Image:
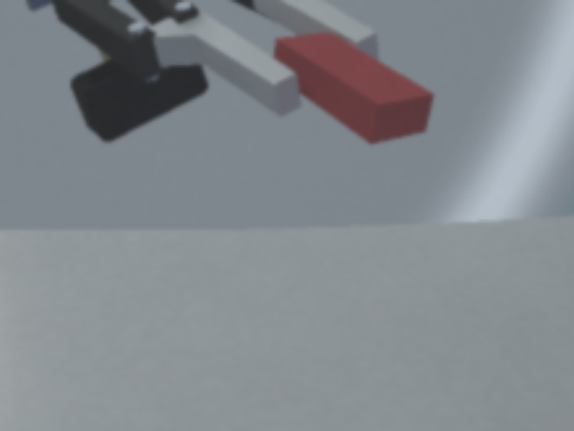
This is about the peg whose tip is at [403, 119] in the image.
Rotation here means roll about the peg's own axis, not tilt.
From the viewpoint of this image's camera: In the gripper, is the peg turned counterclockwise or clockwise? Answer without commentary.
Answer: clockwise
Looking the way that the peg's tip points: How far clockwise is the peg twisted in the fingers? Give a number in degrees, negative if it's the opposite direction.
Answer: -19
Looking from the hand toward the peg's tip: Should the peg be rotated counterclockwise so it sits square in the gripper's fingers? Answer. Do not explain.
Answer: no
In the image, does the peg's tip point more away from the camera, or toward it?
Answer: toward
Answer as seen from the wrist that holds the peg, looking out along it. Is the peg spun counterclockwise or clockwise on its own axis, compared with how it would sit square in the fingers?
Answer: counterclockwise
